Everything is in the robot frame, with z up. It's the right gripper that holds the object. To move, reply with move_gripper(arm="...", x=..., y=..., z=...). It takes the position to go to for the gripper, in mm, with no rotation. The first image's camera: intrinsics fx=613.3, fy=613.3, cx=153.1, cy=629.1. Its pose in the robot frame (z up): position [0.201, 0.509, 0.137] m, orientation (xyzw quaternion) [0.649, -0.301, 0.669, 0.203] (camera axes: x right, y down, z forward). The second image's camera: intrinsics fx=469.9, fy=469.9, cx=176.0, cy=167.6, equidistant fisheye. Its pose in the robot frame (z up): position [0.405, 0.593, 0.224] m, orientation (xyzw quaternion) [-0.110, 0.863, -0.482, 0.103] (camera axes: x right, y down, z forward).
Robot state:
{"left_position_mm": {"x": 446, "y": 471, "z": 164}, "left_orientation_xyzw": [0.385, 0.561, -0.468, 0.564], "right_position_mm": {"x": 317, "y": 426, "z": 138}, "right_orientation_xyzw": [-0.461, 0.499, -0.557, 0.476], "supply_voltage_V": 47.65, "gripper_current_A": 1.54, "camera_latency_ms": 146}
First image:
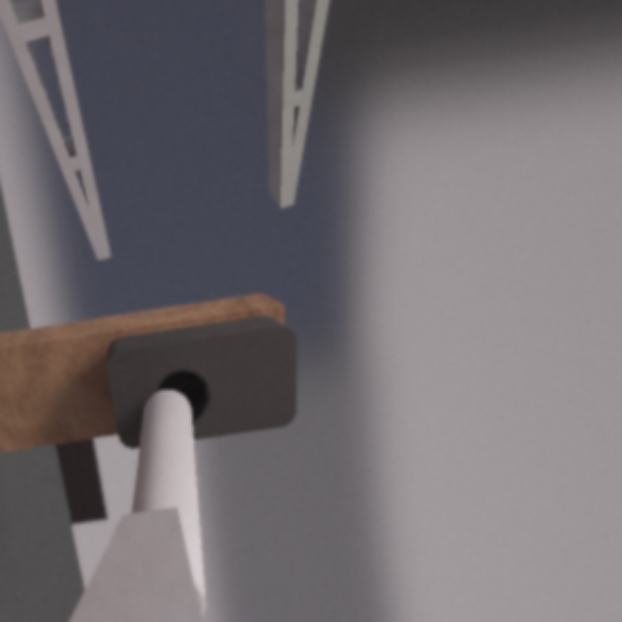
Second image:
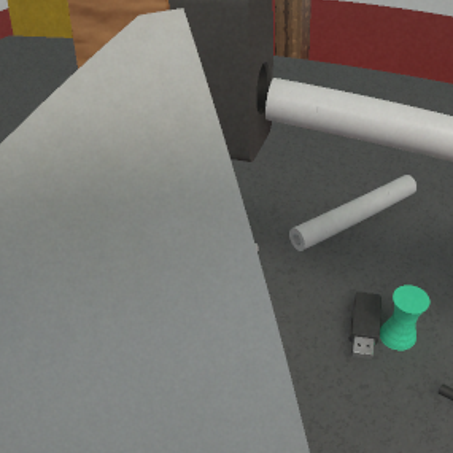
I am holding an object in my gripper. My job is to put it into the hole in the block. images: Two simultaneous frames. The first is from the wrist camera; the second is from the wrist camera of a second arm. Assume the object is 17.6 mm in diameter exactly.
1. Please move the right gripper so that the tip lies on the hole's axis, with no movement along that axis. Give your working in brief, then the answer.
Now at {"x": 317, "y": 426, "z": 138}
Move by {"x": 1, "y": 4, "z": 6}
x: 317 + 1 = 318
y: 426 + 4 = 430
z: 138 + 6 = 144
Final answer: move_gripper(arm="right", x=318, y=430, z=144)
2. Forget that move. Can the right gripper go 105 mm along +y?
move_gripper(arm="right", x=317, y=531, z=138)
